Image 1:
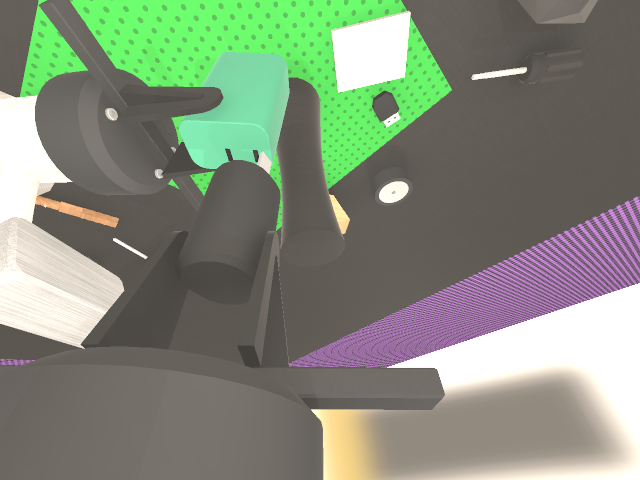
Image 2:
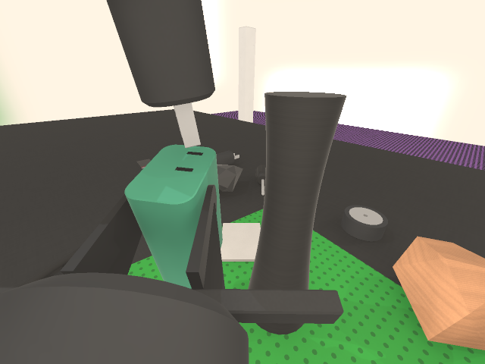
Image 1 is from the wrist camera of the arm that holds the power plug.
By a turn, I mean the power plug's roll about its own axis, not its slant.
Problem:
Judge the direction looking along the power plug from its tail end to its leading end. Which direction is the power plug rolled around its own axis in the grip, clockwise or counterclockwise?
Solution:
Counterclockwise
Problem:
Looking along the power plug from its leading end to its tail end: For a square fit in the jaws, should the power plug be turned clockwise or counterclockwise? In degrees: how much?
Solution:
28.8° counterclockwise
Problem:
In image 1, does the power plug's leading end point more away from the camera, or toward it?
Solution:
Away
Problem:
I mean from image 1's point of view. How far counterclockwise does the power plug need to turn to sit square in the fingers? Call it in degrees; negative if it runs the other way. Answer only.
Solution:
-28.8
